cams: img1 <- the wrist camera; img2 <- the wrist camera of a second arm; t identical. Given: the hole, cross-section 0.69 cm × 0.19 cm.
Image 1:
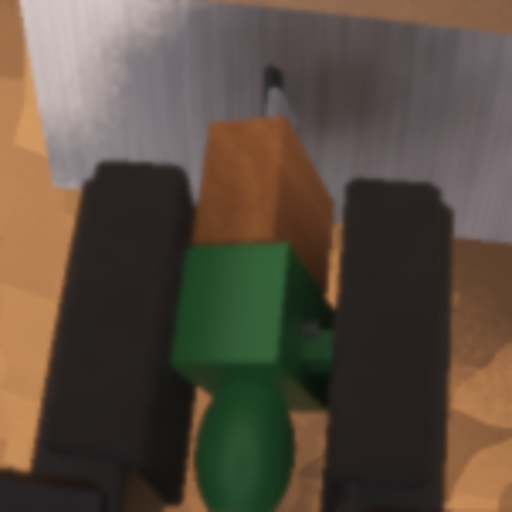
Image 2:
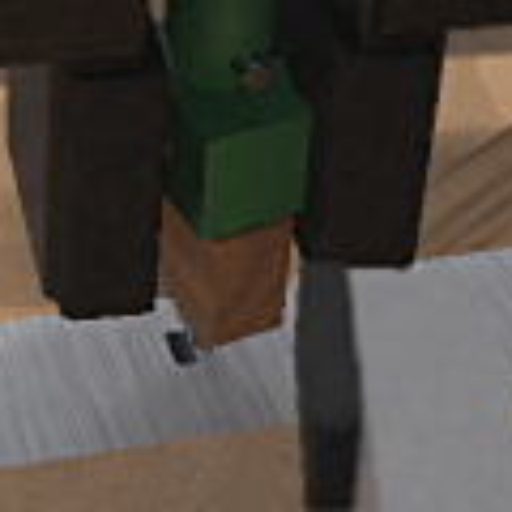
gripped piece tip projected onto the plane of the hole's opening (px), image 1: (284, 97)

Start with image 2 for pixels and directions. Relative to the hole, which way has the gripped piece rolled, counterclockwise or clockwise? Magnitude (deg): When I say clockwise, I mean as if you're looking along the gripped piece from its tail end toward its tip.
counterclockwise, 16.1°

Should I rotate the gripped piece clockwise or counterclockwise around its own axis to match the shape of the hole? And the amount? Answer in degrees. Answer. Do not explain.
clockwise, 16.1°
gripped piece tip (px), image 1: (282, 104)

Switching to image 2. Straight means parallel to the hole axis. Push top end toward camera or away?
away

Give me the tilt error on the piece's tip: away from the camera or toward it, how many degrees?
Away from the camera, 18.1°

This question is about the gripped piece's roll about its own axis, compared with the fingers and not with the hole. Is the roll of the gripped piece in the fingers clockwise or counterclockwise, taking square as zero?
counterclockwise
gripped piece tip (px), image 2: (194, 333)
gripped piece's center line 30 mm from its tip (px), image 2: (216, 44)
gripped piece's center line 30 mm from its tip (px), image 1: (248, 419)
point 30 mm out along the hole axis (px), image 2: (153, 2)
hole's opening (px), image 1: (272, 95)

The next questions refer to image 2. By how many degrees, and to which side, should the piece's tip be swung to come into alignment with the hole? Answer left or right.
6.3 degrees, right
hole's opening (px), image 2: (181, 347)
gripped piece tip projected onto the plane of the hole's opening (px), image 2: (195, 345)
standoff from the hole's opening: 1.1 mm
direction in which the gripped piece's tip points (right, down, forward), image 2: [-0.04, 0.74, 0.67]
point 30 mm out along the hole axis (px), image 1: (205, 349)
